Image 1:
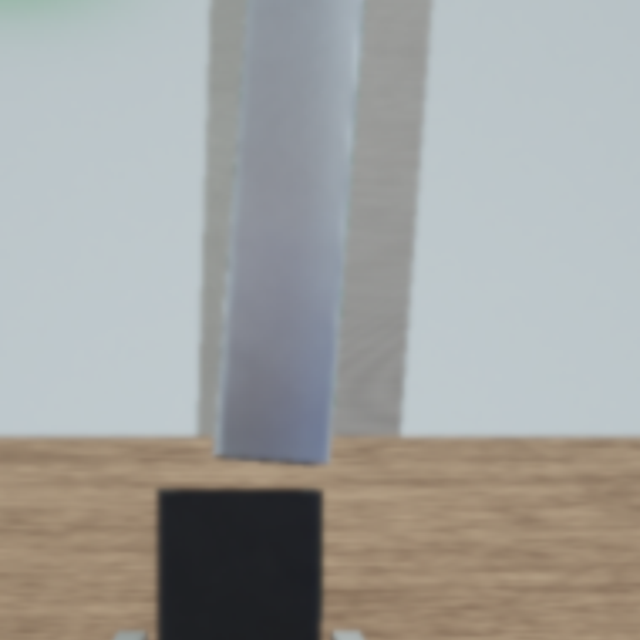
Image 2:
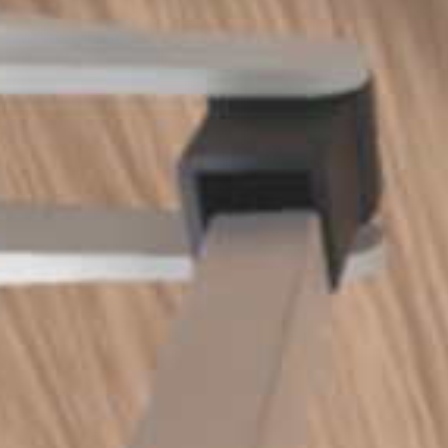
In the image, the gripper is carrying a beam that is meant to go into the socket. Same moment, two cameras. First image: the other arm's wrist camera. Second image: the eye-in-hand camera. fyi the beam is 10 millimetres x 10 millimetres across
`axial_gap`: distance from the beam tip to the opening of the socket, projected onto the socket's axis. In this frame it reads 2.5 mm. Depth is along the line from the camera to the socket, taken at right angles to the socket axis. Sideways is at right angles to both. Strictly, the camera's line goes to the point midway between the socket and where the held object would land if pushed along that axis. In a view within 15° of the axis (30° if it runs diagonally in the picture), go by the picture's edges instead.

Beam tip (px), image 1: (269, 461)
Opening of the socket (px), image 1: (240, 489)
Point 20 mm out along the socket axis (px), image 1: (241, 257)
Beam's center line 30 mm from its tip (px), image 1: (295, 117)
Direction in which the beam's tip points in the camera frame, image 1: [-0.07, 1.00, 0.04]
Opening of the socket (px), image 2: (259, 227)
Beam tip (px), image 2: (271, 262)
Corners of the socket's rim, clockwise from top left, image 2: (195, 174), (307, 171), (320, 277), (213, 279)
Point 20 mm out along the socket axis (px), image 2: (221, 313)
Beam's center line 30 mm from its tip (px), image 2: (226, 429)
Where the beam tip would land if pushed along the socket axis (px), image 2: (275, 252)
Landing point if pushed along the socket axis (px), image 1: (269, 489)
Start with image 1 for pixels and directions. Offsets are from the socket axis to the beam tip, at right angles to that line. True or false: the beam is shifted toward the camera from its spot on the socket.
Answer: False
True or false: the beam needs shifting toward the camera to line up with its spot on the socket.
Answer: True
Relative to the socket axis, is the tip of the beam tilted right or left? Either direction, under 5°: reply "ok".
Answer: ok
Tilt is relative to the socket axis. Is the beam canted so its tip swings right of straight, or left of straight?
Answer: Left
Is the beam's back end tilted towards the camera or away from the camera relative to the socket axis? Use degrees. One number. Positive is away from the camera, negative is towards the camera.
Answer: 1
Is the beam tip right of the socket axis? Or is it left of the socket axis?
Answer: Right
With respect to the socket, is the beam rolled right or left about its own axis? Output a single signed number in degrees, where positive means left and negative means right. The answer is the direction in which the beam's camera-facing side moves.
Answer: -1
